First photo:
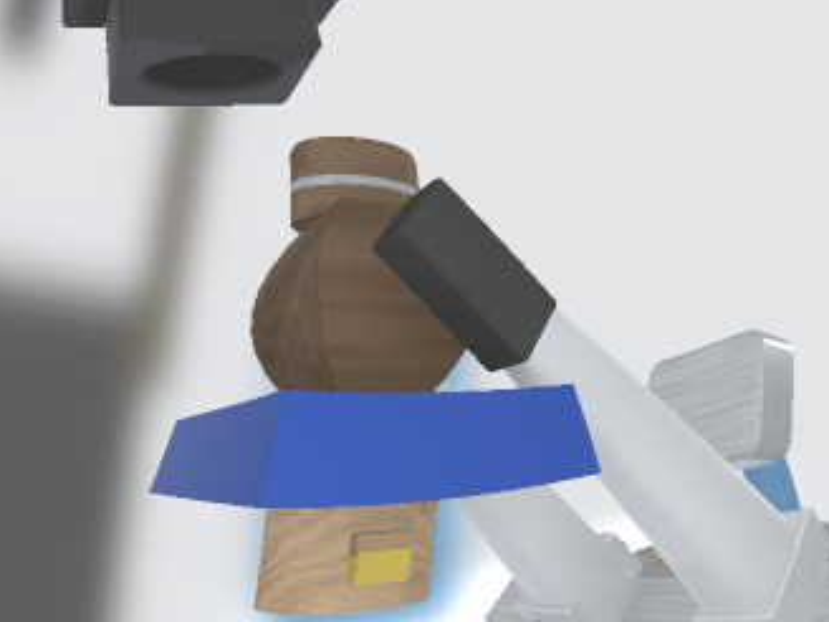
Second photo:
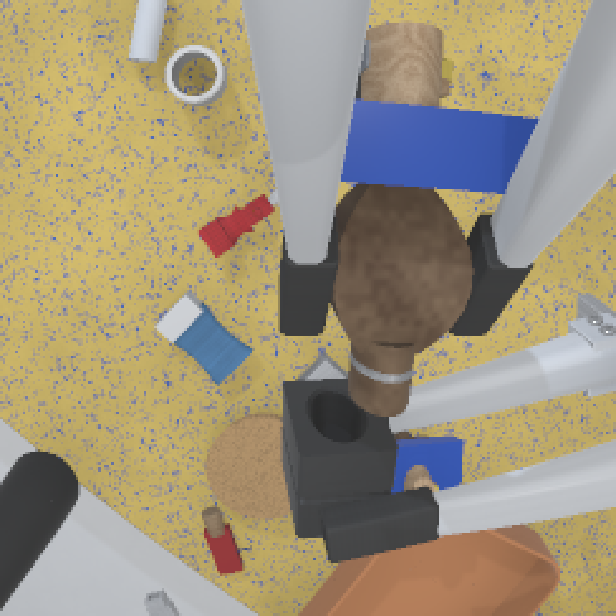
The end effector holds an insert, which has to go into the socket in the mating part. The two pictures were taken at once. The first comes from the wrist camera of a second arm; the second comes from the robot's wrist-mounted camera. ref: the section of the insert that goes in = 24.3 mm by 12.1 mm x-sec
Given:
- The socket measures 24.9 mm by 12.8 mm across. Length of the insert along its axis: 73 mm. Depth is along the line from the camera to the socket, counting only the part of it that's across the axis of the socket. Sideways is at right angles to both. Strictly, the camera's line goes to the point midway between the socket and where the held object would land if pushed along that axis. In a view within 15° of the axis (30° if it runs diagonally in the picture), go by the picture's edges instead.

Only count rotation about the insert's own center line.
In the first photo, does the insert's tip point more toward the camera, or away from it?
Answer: Away
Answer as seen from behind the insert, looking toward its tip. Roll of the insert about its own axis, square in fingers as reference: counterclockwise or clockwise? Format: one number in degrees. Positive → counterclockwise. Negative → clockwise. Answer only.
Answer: 0.0
